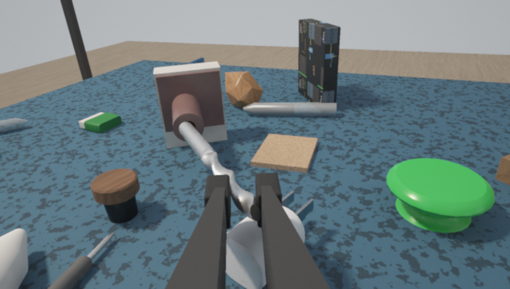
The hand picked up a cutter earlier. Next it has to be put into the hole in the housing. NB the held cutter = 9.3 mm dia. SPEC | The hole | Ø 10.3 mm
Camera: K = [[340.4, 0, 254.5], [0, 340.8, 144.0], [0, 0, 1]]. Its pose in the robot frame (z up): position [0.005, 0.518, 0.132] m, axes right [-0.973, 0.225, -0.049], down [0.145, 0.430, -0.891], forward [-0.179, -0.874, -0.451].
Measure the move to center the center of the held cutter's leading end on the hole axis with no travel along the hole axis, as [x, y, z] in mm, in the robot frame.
[-2.2, 0.0, -3.3]
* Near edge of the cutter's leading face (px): [184, 122]
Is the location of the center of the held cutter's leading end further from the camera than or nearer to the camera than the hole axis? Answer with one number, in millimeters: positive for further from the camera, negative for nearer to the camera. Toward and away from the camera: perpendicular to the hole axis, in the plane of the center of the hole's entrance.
-3.3
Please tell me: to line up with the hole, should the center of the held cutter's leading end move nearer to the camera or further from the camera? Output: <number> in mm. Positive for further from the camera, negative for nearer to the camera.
3.3
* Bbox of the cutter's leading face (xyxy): [179, 122, 190, 133]
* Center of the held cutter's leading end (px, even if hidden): [185, 127]
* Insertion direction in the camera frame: [-0.23, -0.43, 0.87]
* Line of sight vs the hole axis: 23°
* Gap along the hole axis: 7.3 mm
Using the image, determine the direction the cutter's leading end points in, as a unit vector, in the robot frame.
[0.23, -0.97, -0.02]
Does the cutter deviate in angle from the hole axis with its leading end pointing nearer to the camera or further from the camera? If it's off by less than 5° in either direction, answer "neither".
neither
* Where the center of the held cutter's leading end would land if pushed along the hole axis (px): [184, 123]
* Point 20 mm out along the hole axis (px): [190, 139]
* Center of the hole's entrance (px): [188, 127]
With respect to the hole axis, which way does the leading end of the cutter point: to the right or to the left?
Left
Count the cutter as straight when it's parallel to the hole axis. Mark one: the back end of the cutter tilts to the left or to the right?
right
